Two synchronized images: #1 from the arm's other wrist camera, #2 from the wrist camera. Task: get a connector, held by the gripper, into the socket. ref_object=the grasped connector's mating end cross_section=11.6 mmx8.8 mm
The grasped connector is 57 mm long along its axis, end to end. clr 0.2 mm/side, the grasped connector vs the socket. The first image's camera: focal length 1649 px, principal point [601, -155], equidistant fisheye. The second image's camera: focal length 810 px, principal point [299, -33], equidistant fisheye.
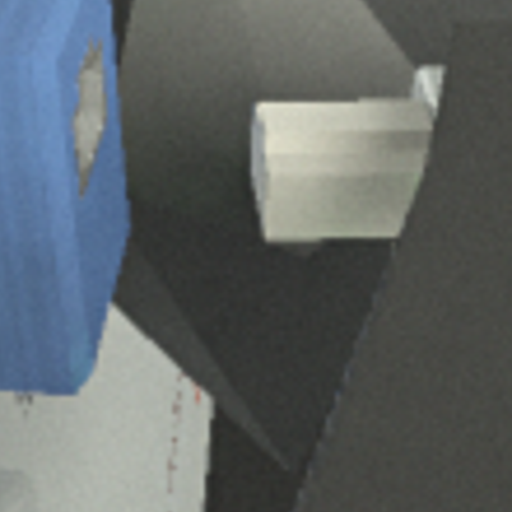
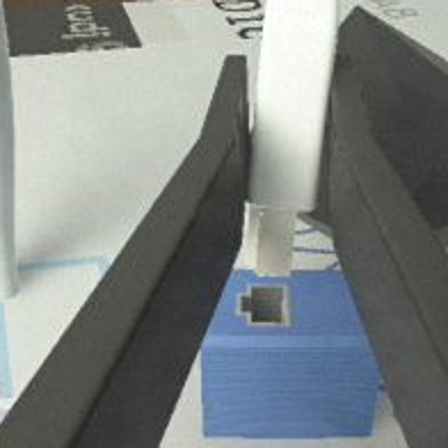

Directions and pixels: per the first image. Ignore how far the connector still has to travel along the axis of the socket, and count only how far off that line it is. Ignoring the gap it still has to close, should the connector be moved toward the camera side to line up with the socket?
No
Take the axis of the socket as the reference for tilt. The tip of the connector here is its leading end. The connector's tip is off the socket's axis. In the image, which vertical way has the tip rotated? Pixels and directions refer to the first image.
Down
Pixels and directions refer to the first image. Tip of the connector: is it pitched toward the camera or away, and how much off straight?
Toward, 12°
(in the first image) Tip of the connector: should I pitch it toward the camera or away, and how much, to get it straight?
Away, 12°
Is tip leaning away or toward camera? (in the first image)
toward
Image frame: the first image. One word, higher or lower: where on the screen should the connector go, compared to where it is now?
higher
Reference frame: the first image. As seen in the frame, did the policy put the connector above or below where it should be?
Below
